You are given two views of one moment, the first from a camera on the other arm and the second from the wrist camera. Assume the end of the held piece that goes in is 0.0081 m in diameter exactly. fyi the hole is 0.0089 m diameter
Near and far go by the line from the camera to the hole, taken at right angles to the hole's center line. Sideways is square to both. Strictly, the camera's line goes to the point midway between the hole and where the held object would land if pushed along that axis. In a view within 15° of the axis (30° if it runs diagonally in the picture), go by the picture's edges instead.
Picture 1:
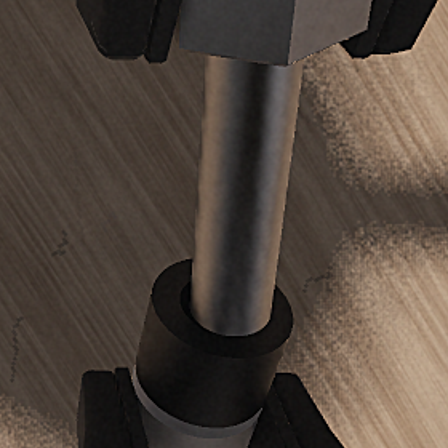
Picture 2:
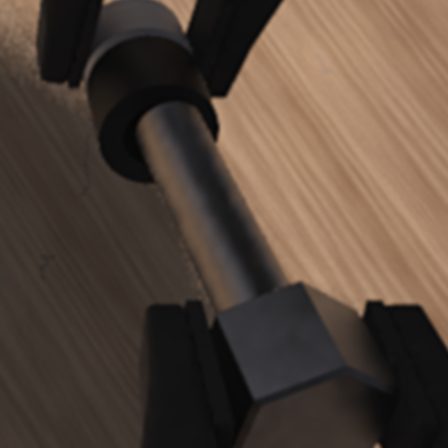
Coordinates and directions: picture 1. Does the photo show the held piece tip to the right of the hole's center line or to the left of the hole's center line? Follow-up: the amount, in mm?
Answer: 1.0 mm right

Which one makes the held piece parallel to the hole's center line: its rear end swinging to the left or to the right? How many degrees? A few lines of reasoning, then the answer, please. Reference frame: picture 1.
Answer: Tip at (229, 312)
30 mm back along its center line: (253, 61)
If it were straight, that would be at (306, 68)
The difference has a component of 52.6 px to the left
At about 12.3 px/mm, that's 52.6 / 12.3 = 4.3 mm
Its rear end leans asin(4.3 / 30) = 8° that way, so its tip points to the right
=> 8° right

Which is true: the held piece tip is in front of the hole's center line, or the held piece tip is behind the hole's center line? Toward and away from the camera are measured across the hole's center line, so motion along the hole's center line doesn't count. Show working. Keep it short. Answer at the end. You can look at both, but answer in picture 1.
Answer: Picture 1: tip at (229, 312), hole at (221, 305)
Picture 2: tip at (167, 126), hole at (158, 135)
Let g be the gap along the axis, d the offset away from picture 1's camera, and s the offset to the right in picture 1
s ≈ 1.0 mm
In picture 1 it looks -0.5 mm out along the axis: 0.73 g + 0.69 d = -0.5
In picture 2 it looks 1.3 mm across the axis (right is positive): -0.79 d - 0.61 s = 1.3
Solving: g = 1.6 mm, d = -2.4 mm
=> in front
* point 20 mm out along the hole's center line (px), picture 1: (266, 158)
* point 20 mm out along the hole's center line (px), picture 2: (192, 241)
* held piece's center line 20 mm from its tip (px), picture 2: (224, 240)
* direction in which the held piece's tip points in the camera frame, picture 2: [-0.16, -0.61, 0.77]
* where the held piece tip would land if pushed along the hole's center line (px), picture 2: (164, 118)
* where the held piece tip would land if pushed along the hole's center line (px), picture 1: (226, 322)

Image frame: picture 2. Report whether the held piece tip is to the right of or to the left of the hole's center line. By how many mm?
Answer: 1.3 mm right

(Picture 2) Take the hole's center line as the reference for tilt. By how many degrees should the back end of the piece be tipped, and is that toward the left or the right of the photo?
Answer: 5°, toward the left.

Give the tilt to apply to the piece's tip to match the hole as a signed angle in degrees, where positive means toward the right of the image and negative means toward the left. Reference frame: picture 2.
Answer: +5°
